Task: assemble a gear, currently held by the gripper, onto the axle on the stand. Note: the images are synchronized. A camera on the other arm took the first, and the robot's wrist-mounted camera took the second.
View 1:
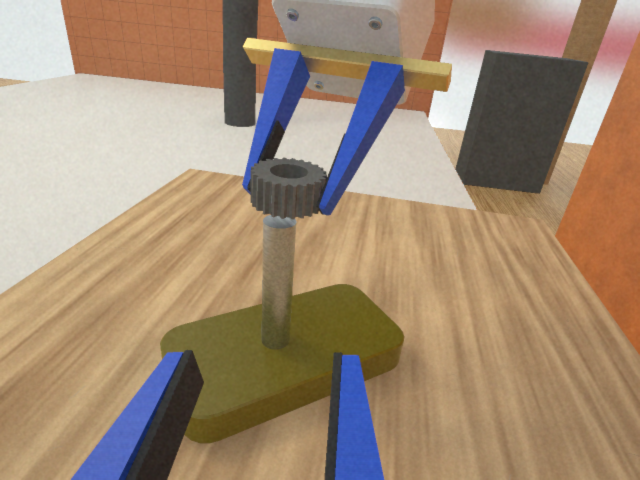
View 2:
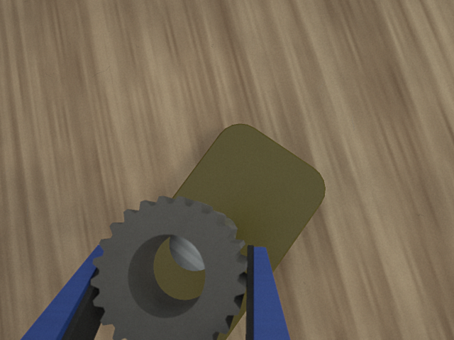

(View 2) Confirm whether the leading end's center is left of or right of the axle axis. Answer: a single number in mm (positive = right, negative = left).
-0.9
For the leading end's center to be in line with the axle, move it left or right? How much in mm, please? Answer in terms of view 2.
Right, 0.9 mm
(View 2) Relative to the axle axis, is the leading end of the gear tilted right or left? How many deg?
Right, 1°
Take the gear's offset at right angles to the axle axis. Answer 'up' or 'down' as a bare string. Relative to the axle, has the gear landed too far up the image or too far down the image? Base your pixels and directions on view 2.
down
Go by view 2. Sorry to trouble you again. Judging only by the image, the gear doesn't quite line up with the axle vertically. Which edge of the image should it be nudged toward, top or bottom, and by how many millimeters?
Top, 4.2 mm
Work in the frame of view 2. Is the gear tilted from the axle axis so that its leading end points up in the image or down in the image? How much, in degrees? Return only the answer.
Down, 2°
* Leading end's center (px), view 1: (287, 202)
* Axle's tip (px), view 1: (279, 221)
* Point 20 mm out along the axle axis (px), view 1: (281, 172)
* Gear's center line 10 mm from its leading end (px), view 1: (288, 178)
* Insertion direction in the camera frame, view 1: [-0.09, 0.87, 0.49]
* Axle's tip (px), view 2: (195, 243)
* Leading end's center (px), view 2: (184, 265)
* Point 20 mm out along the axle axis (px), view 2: (172, 253)
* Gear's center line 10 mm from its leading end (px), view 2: (171, 272)
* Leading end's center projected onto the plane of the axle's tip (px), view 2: (191, 260)
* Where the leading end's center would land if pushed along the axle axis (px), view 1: (286, 217)
